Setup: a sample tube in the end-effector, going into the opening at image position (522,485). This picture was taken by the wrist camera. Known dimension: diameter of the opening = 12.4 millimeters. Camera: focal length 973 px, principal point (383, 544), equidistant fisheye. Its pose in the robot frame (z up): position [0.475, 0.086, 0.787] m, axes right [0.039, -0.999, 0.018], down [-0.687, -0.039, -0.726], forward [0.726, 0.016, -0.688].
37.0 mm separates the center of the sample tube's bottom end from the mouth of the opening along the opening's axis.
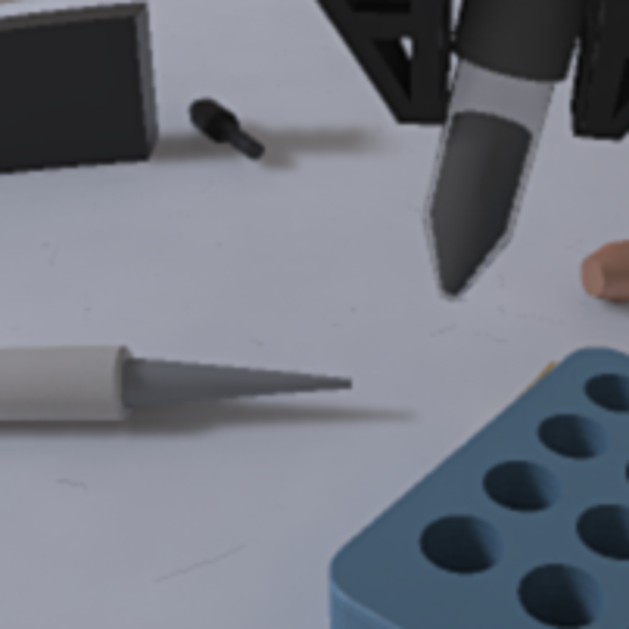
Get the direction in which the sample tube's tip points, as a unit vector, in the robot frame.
[0.01, 0.16, -0.99]
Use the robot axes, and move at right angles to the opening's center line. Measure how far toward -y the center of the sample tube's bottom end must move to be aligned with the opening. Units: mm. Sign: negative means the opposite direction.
13.7
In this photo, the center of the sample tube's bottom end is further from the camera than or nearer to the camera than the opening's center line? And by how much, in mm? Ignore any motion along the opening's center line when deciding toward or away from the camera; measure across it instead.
nearer, 9.7 mm
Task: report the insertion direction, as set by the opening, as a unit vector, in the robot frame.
[0.00, 0.00, -1.00]
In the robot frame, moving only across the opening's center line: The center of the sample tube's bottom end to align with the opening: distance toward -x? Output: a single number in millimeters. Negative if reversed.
-8.3
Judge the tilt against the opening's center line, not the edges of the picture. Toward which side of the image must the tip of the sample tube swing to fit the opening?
Right
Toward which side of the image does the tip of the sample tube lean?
Left
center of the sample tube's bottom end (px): (448, 295)
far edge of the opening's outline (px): (524, 460)
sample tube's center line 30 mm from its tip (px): (507, 69)
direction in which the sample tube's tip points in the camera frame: [-0.18, 0.70, 0.69]
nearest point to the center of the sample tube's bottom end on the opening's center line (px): (551, 271)
